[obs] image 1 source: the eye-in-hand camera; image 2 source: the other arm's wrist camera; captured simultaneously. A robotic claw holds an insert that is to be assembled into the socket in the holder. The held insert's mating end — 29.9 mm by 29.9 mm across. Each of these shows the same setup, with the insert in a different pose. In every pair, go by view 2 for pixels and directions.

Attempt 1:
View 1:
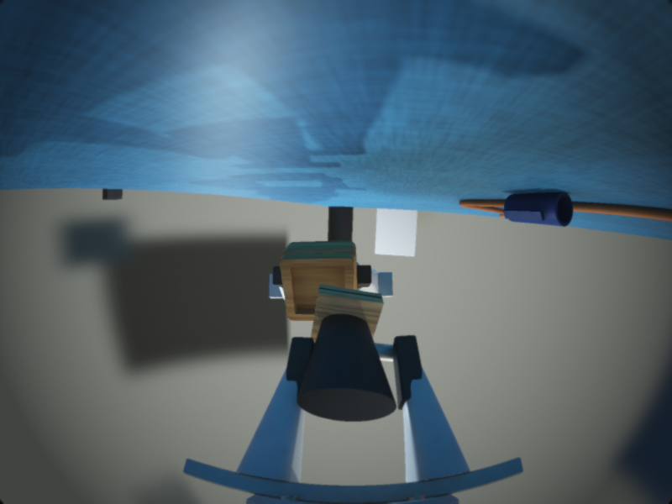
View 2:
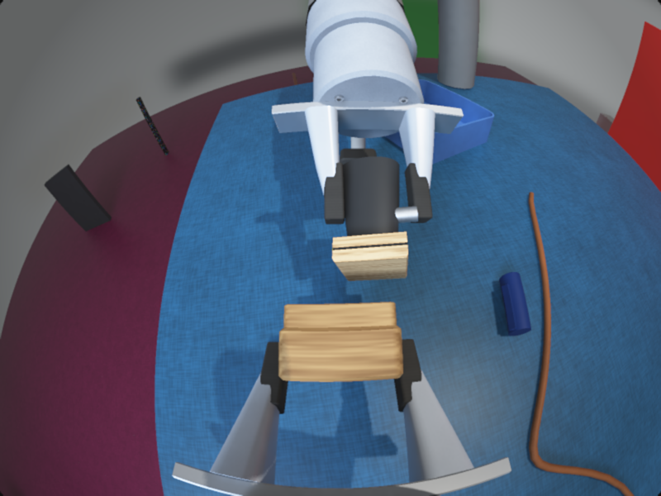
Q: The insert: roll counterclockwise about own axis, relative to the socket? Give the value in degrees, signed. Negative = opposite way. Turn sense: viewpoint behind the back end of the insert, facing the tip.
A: -13

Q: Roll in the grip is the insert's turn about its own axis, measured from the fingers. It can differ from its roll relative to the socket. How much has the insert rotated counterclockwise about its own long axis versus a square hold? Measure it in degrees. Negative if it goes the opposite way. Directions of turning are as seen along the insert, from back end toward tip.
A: -13

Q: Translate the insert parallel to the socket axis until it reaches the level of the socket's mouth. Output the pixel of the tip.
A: (376, 309)

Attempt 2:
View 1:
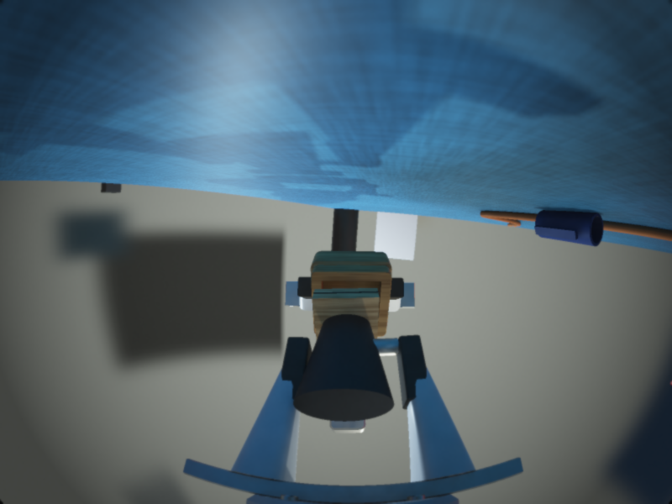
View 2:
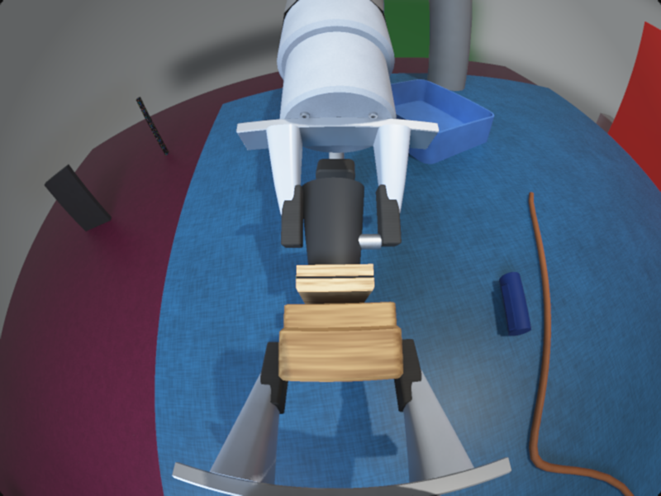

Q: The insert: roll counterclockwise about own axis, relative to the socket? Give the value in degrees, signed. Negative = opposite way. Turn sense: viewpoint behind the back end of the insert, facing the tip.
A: 2

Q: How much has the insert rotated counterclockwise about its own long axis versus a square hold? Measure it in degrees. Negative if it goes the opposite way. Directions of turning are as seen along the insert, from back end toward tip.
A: 0

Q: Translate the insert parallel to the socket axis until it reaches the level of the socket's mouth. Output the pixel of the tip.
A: (335, 312)

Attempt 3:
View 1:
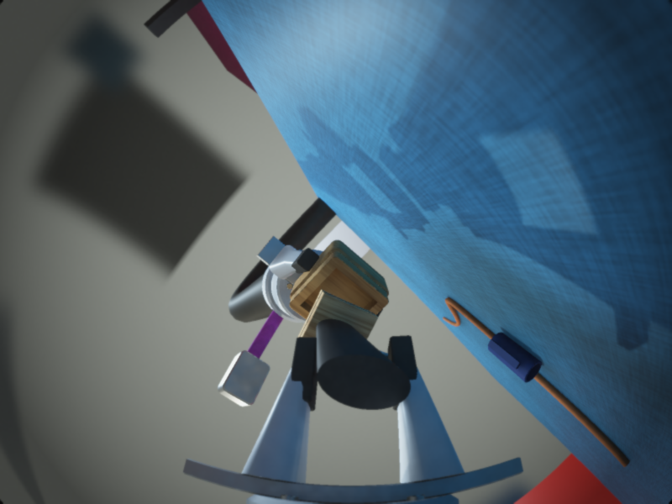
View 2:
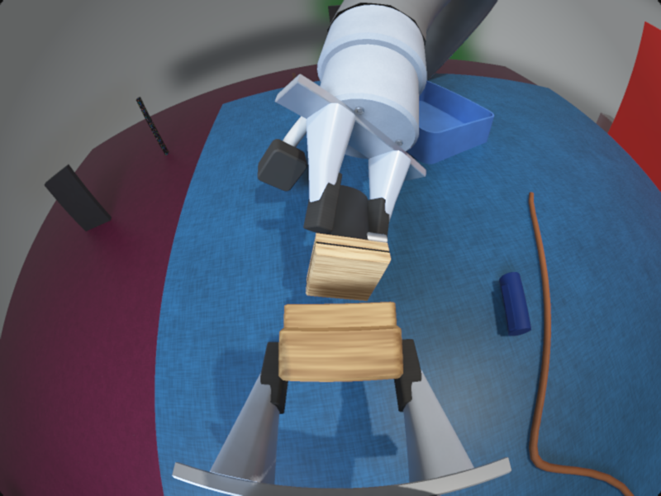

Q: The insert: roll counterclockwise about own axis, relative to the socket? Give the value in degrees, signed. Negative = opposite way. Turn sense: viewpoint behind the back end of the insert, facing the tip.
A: 14

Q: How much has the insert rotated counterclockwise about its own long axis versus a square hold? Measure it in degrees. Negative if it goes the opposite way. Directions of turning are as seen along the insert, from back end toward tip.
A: -28

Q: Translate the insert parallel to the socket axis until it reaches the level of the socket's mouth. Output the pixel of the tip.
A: (346, 309)

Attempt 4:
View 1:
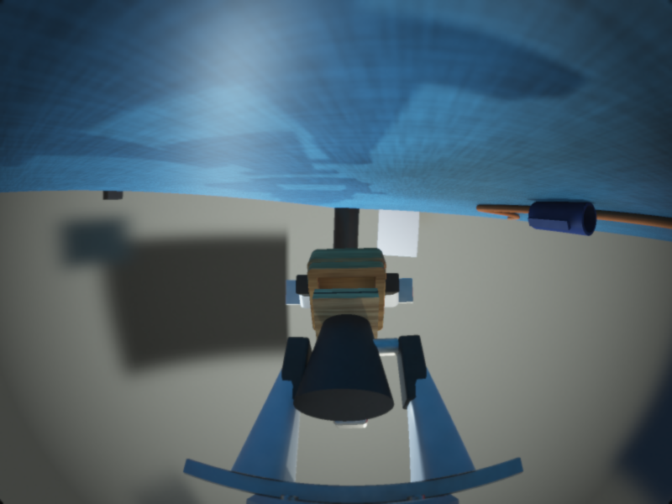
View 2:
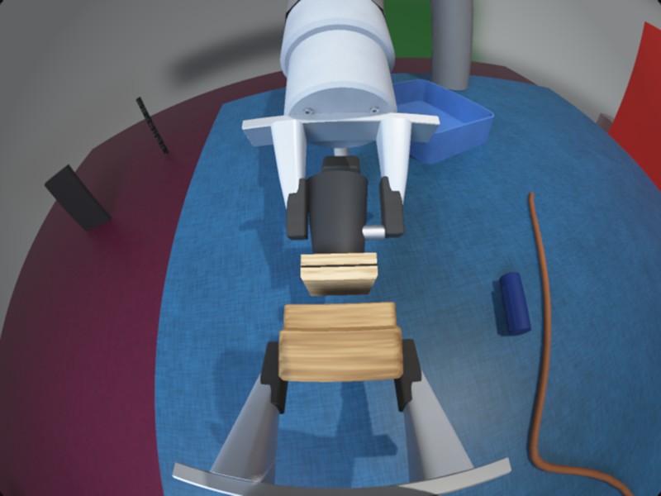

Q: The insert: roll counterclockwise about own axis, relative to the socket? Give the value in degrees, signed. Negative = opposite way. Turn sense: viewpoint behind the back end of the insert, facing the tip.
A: 0

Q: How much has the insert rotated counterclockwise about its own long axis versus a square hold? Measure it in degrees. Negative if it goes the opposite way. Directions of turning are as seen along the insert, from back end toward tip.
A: 0

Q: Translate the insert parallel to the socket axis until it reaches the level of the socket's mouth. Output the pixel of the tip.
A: (339, 312)

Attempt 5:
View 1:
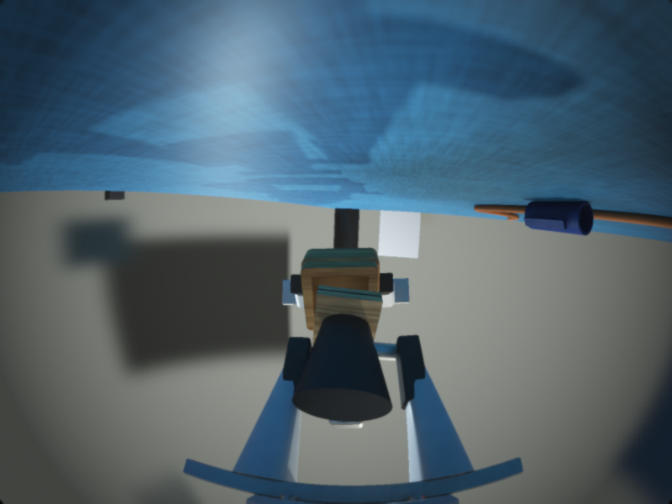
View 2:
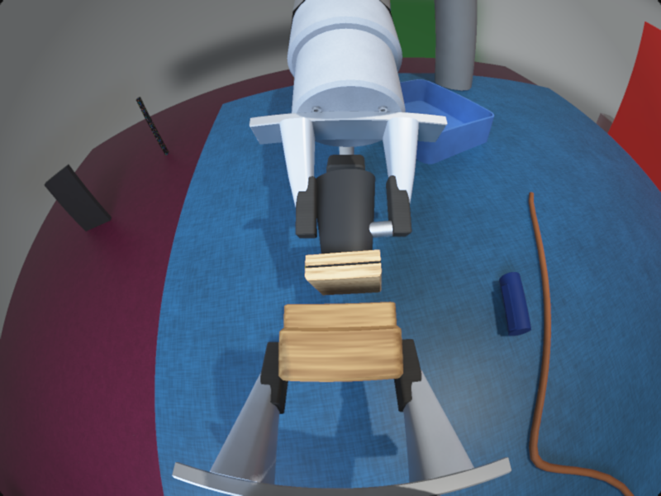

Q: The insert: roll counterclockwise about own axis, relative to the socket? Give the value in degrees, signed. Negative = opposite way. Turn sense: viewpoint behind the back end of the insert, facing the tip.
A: -9

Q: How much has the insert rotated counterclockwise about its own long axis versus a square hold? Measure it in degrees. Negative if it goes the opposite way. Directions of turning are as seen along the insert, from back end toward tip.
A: -9

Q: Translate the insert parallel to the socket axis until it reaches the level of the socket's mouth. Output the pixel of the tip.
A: (348, 311)
